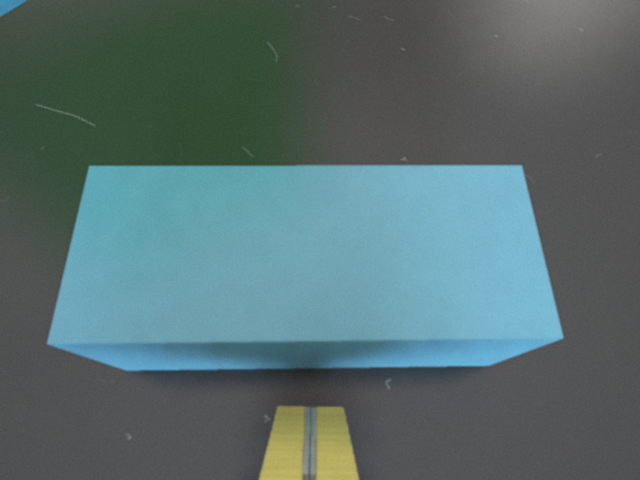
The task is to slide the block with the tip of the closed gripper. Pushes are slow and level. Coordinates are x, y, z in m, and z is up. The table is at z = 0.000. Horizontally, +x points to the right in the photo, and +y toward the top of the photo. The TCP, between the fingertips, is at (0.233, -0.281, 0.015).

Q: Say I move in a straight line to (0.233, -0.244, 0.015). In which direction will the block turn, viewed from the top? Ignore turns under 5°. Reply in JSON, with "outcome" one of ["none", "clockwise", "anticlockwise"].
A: {"outcome": "none"}
